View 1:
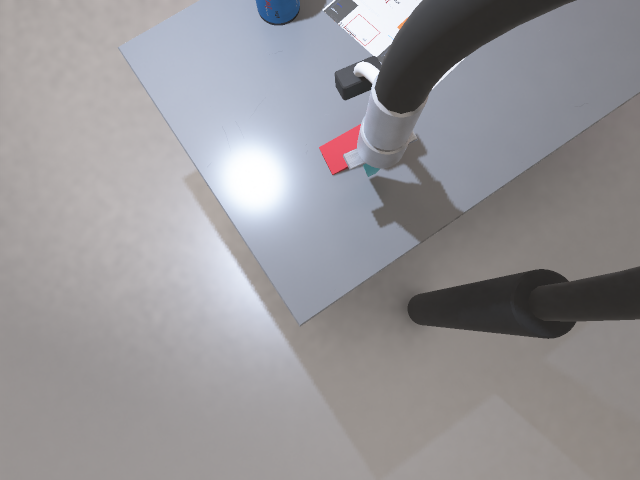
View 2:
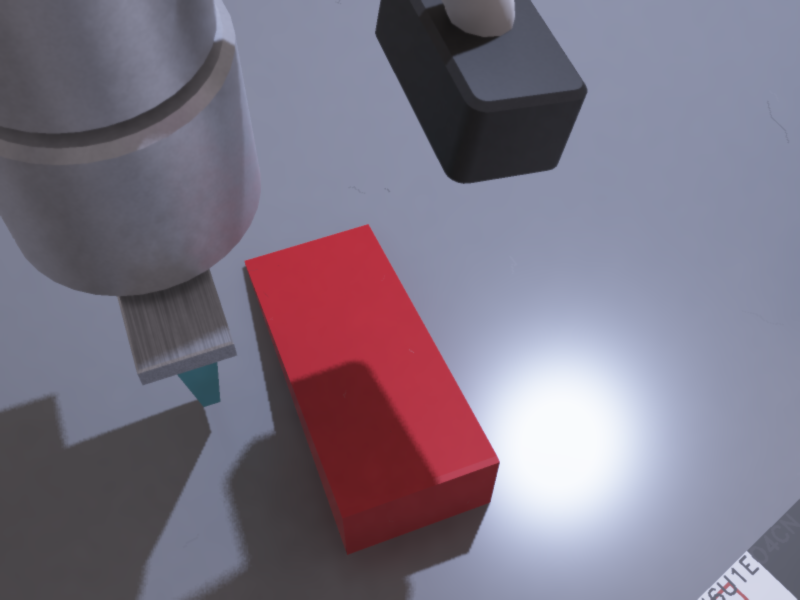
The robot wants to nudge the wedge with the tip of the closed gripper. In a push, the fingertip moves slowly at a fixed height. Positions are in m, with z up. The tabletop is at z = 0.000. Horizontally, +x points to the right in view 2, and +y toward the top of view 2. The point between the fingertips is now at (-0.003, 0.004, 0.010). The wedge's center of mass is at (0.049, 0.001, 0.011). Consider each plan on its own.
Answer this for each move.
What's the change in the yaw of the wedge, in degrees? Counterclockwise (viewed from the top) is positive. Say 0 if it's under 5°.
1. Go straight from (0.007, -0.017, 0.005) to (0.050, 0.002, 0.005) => 0
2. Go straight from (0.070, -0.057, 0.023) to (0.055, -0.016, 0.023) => 0
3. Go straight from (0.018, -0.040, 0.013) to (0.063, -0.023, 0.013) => 26
